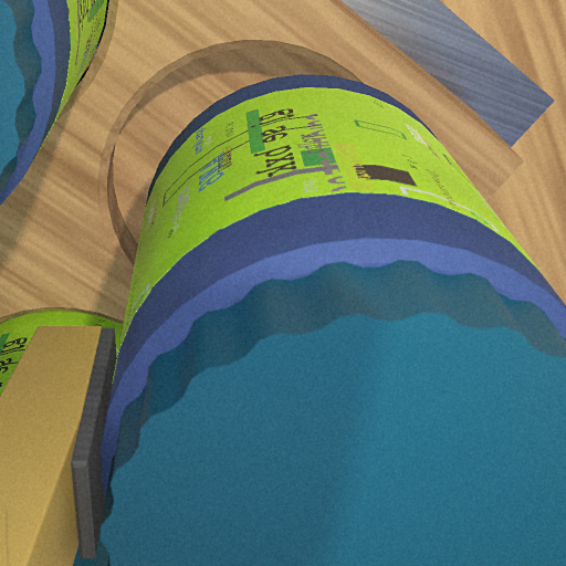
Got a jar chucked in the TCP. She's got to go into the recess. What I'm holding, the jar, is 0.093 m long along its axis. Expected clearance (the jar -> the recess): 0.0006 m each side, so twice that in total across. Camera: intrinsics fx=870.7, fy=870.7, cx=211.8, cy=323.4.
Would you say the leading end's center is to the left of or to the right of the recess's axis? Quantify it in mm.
9.1 mm right

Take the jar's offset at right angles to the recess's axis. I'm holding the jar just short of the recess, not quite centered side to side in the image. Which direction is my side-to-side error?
Rightward.

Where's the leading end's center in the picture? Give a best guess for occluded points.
(300, 230)

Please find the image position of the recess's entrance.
(251, 198)

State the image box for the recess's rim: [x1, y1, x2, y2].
[106, 49, 396, 325]

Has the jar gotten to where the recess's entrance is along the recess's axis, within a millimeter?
No

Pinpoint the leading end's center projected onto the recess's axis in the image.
(255, 231)

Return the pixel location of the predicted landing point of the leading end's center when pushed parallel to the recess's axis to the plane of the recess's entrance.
(292, 197)
